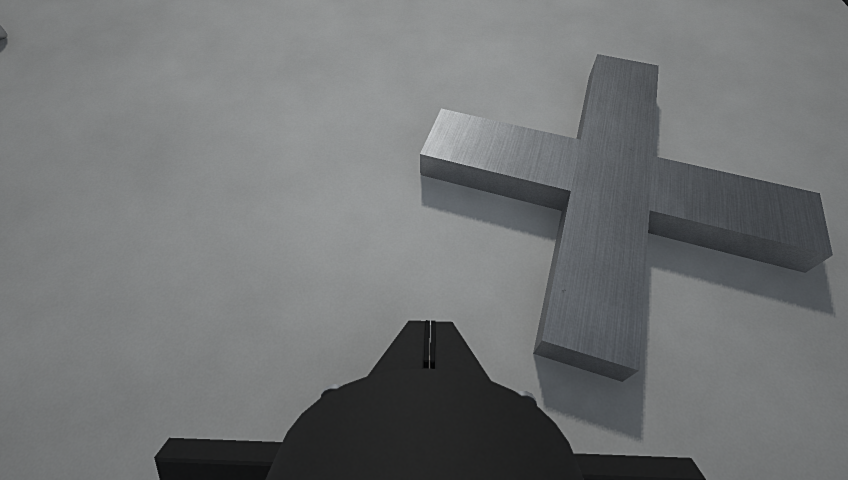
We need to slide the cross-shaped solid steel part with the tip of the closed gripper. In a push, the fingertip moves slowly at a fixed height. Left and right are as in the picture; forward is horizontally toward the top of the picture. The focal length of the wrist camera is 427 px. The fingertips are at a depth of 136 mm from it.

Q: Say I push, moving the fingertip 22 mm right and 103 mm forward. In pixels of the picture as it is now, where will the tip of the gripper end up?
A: (476, 118)

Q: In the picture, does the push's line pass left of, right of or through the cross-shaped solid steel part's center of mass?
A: Left of it

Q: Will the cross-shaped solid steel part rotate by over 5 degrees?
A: Yes.

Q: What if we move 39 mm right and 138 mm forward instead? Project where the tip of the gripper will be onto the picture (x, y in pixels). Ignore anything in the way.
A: (507, 69)
